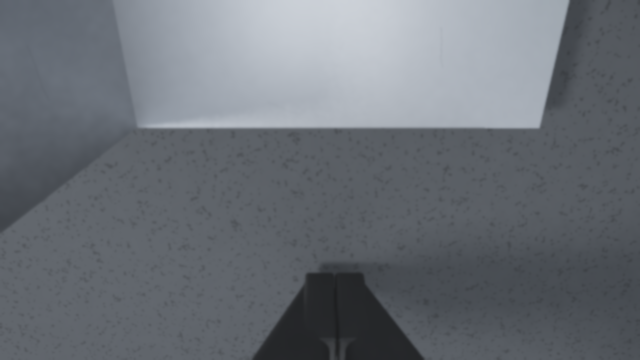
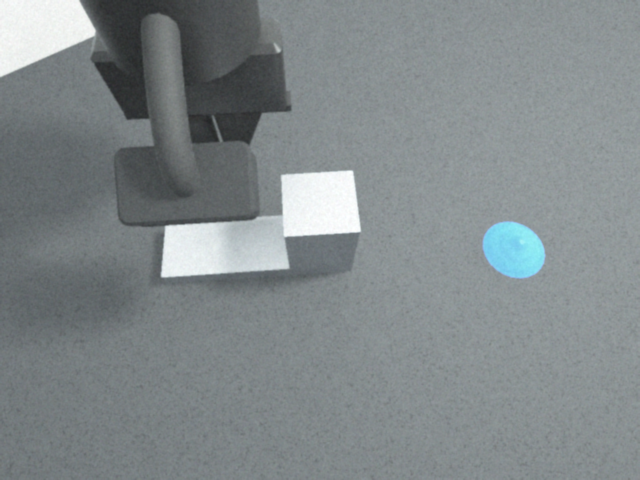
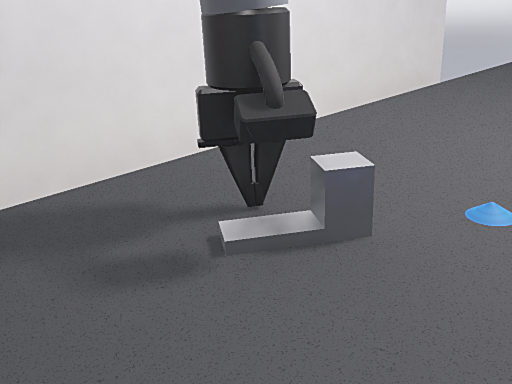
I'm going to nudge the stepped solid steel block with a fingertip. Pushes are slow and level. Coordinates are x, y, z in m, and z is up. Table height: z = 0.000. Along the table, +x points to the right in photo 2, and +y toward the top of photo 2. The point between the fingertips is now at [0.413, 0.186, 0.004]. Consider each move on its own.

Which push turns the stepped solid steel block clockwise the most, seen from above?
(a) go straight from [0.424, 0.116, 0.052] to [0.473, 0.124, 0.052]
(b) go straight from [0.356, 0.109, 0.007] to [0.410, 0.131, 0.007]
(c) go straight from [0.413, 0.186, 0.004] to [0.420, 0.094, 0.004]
(b)

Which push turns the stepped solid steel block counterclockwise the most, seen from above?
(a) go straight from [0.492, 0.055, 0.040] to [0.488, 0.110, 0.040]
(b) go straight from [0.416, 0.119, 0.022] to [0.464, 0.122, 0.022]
(a)

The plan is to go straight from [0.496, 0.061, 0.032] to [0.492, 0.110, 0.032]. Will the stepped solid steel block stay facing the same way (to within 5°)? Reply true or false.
false

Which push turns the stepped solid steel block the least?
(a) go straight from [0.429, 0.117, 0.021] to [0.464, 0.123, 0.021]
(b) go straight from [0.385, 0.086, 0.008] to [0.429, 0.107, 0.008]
(a)

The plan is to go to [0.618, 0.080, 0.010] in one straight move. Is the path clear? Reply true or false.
false

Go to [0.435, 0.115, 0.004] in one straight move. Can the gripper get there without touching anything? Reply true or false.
false
